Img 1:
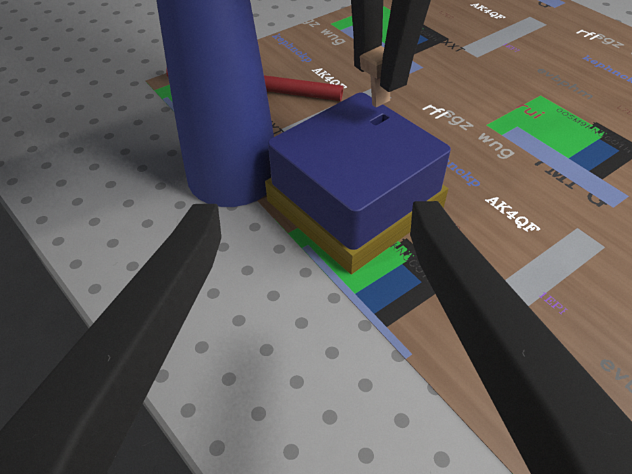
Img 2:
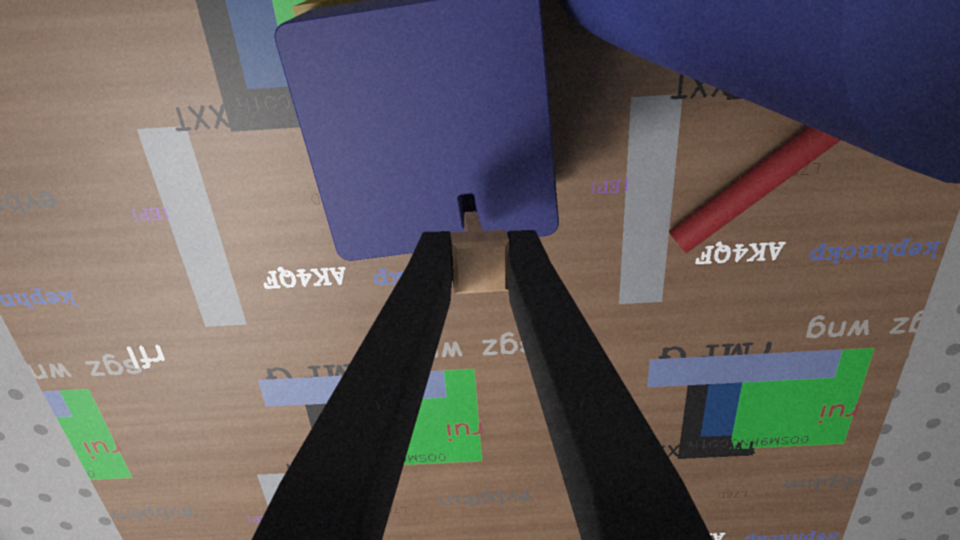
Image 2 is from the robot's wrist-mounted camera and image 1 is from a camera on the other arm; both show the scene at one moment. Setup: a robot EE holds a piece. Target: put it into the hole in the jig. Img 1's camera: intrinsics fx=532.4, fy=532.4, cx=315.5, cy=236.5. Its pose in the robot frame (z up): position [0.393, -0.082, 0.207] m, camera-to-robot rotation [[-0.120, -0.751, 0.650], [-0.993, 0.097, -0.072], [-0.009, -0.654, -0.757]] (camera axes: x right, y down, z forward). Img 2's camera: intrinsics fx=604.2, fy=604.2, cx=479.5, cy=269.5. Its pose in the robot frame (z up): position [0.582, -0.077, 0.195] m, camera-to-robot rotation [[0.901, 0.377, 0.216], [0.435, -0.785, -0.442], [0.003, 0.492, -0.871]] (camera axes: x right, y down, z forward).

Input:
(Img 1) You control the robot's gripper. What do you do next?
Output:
Swing the piece's rear end 7.2 deg right, pivoting on its tip. Turn it 7.3 deg counterclockwise, as seen from its rear end. Shift the piece 1.0 mm towards the camera. Then guide it straight in.
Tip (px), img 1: [381, 102]
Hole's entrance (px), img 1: [379, 119]
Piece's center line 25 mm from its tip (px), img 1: [379, 55]
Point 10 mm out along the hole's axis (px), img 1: [381, 102]
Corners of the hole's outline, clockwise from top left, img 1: [369, 121], [383, 113], [389, 117], [375, 125]
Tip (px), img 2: [471, 228]
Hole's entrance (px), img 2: [468, 211]
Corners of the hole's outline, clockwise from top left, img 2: [457, 195], [474, 193], [479, 226], [463, 228]
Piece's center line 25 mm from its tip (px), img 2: [481, 267]
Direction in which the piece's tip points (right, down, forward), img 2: [-0.10, -0.42, 0.90]
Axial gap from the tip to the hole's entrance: 9.3 mm
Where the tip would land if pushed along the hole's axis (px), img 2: [471, 213]
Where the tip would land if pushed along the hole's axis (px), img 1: [379, 118]
